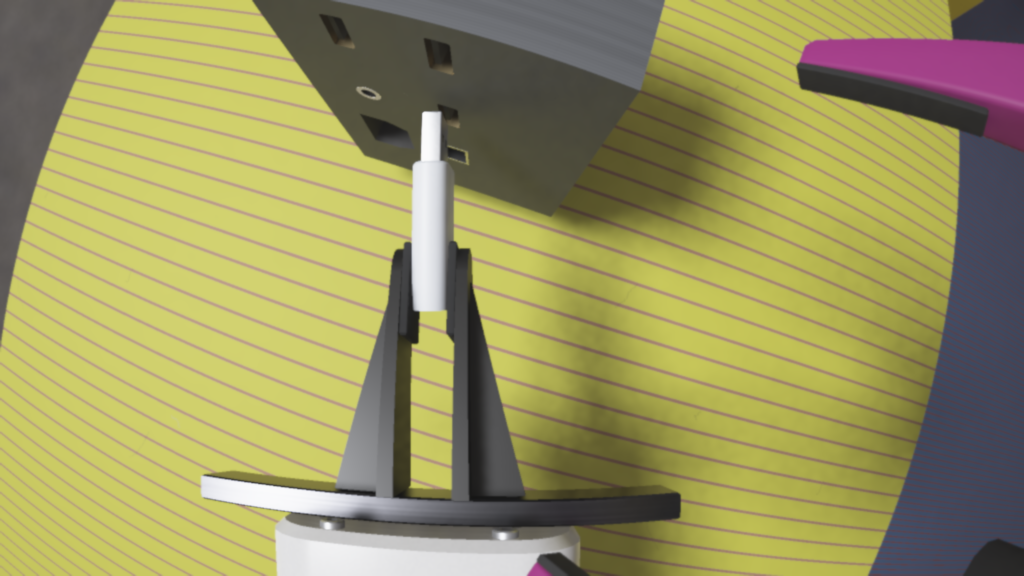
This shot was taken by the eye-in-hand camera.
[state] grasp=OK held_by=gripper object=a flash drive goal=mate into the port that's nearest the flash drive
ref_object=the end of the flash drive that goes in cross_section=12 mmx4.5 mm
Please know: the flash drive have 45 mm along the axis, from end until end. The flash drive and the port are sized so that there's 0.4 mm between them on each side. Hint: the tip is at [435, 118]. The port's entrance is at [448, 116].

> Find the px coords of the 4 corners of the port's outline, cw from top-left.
[437, 103], [457, 109], [459, 128], [441, 122]
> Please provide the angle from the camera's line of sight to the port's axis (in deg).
71°
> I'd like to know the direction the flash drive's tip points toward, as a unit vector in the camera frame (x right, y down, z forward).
[0.00, -1.00, -0.04]
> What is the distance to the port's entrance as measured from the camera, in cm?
13.0 cm
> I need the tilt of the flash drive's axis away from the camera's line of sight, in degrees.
73°
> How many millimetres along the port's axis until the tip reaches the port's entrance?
3.6 mm
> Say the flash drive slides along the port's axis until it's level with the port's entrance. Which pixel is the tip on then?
[441, 106]
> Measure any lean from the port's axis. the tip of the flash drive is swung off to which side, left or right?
left
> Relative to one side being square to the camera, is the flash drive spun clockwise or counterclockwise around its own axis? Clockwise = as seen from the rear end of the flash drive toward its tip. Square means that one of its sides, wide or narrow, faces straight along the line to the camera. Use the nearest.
Counterclockwise
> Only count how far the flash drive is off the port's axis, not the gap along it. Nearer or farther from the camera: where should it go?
farther
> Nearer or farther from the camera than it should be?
nearer
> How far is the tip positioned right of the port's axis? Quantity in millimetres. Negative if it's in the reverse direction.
-2.8
